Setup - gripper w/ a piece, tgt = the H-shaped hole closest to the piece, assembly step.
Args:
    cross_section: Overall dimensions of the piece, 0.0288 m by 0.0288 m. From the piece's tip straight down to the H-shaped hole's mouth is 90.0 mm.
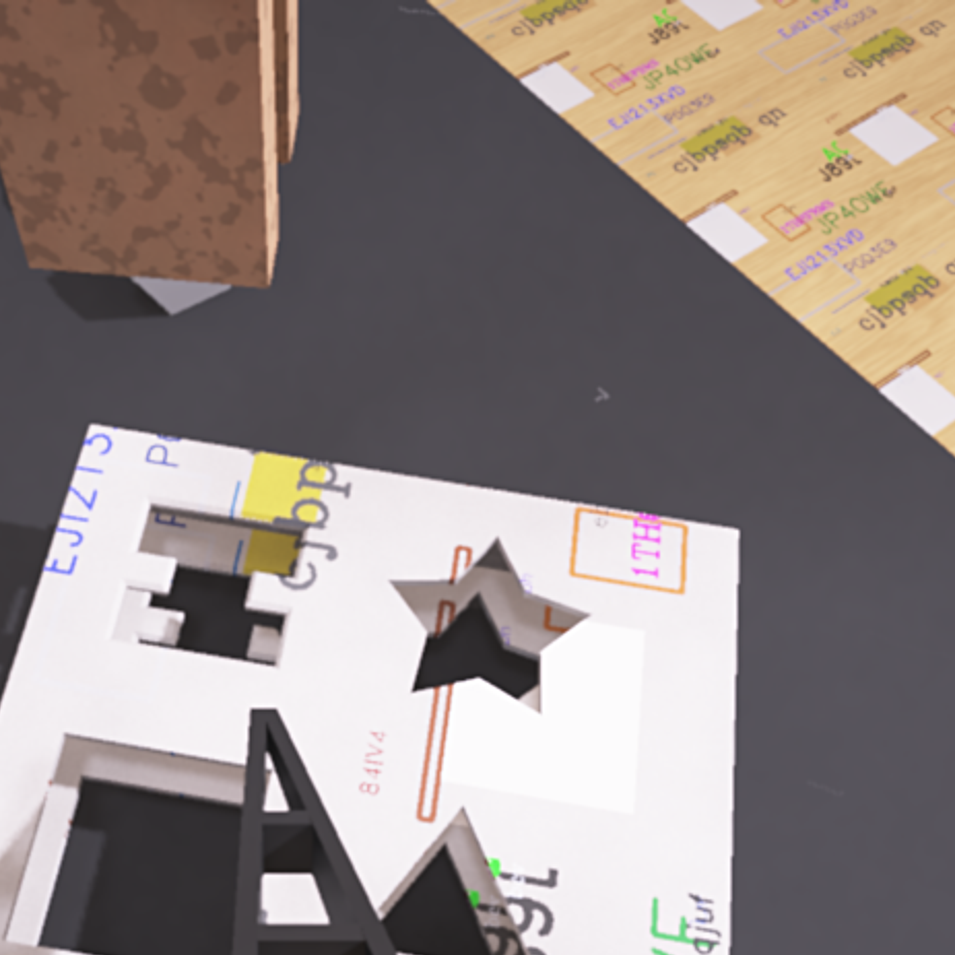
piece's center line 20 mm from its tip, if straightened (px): x=153, y=37
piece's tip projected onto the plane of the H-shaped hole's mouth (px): x=206, y=581
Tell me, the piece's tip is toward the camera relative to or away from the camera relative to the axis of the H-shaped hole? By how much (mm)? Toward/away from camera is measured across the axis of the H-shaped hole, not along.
toward, 0.4 mm
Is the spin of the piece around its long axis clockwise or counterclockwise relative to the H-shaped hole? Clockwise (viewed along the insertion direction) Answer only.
counterclockwise
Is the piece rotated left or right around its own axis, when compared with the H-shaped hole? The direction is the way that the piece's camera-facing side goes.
right
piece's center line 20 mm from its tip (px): x=148, y=40
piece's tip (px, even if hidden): x=169, y=196
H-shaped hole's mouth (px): x=209, y=579
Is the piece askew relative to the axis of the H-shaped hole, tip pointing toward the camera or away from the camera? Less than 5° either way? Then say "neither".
neither
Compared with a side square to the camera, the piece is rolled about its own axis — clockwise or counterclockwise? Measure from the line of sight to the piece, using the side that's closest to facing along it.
clockwise
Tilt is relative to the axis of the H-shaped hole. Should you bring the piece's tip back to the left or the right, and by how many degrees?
The left, 2°
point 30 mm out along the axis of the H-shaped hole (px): x=201, y=487
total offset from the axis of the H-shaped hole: 0.8 mm
